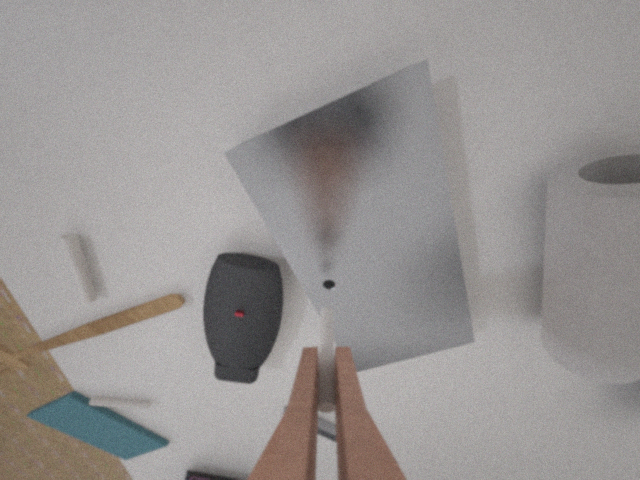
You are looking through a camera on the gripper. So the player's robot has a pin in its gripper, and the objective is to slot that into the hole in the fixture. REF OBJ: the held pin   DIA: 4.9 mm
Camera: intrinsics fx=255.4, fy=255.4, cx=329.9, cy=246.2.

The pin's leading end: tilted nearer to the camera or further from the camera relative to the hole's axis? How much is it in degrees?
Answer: 0.0°

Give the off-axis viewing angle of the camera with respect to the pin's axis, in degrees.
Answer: 44.6°

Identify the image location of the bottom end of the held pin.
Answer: (326, 311)

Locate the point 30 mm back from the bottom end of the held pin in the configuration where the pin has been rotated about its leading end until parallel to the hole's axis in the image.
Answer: (326, 389)

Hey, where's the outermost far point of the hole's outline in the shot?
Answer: (329, 289)

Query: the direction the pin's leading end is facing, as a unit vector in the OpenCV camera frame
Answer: [-0.01, -0.51, 0.86]

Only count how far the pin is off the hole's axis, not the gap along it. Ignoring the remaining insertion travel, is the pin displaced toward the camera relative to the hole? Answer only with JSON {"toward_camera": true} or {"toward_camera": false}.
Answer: {"toward_camera": false}

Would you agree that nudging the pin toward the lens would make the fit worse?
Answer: No

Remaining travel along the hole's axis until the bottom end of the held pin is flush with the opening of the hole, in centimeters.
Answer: 1.5 cm

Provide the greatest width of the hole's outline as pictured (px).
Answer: 12 px

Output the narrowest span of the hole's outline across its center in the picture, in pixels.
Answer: 9 px

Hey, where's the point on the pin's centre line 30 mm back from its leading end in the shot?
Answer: (326, 389)

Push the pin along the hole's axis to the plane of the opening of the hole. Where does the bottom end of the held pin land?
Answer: (326, 287)

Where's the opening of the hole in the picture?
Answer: (329, 285)

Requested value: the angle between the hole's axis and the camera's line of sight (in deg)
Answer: 38.9°

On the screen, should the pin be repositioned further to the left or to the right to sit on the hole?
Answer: It should be repositioned further to the right.

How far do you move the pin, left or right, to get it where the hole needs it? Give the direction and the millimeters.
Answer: 1 mm right

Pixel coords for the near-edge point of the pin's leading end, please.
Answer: (326, 306)
